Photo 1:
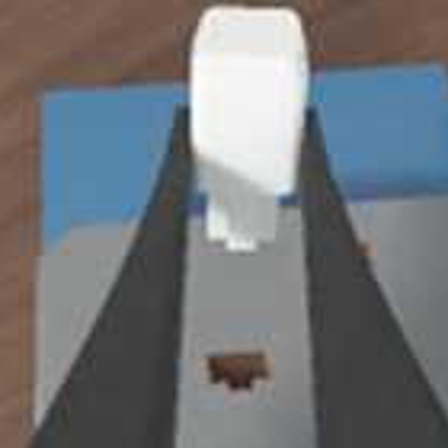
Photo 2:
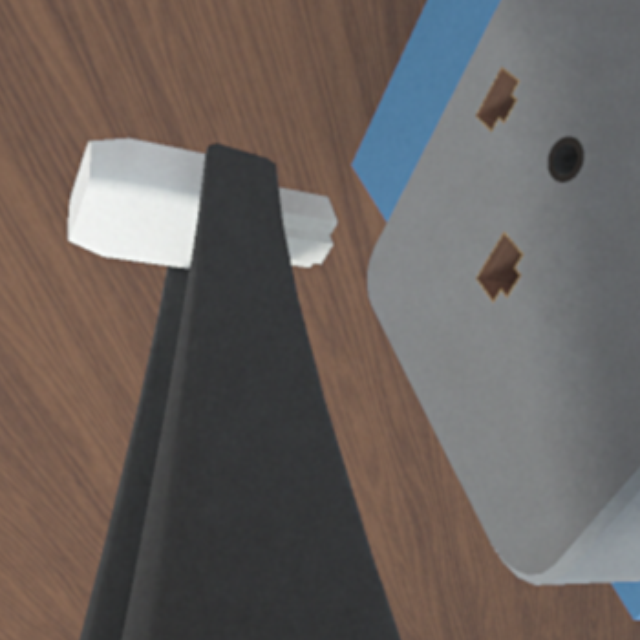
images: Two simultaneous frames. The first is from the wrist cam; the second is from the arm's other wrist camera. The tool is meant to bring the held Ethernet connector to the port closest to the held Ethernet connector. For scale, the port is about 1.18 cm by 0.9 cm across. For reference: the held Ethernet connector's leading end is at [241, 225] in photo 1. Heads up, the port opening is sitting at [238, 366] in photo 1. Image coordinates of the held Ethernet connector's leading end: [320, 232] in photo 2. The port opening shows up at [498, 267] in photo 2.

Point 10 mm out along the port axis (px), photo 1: [238, 336]
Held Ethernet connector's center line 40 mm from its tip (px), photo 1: [250, 51]
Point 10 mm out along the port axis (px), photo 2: [458, 260]
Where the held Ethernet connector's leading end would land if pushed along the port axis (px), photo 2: [496, 261]
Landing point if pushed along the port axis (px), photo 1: [239, 361]
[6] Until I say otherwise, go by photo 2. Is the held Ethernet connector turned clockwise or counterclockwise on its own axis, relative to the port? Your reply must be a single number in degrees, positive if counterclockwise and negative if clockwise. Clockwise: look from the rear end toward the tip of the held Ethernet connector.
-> -7
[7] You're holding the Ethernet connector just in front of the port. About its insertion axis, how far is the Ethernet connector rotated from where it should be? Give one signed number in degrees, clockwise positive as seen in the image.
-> +7°
